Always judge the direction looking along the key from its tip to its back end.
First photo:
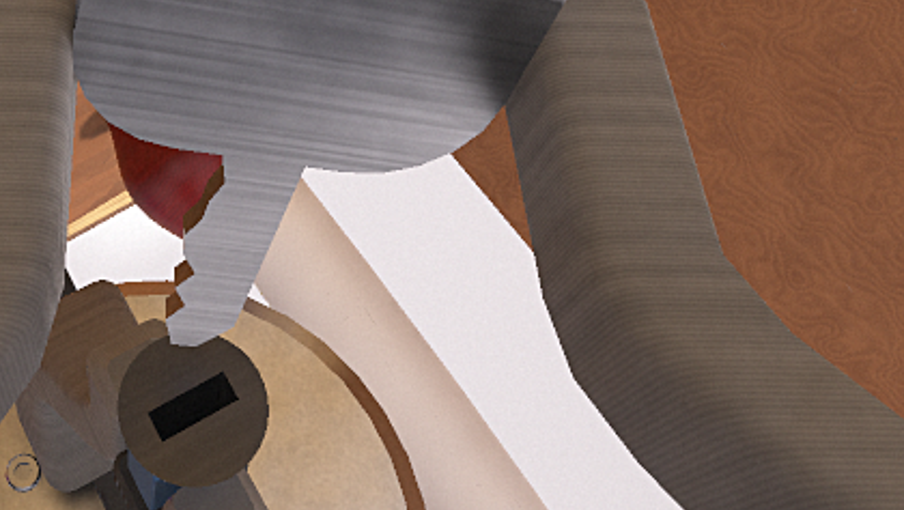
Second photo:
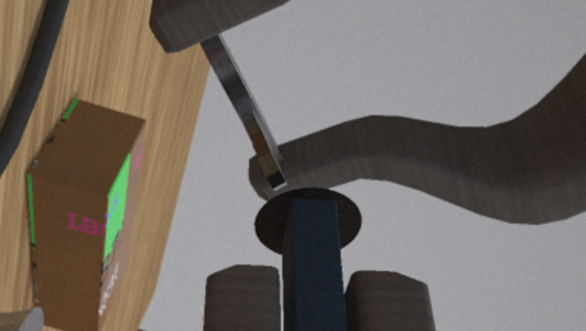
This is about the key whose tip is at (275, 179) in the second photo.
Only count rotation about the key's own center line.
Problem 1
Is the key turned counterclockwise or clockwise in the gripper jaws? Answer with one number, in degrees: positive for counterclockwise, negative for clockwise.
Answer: -1

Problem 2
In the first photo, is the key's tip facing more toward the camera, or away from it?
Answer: Away
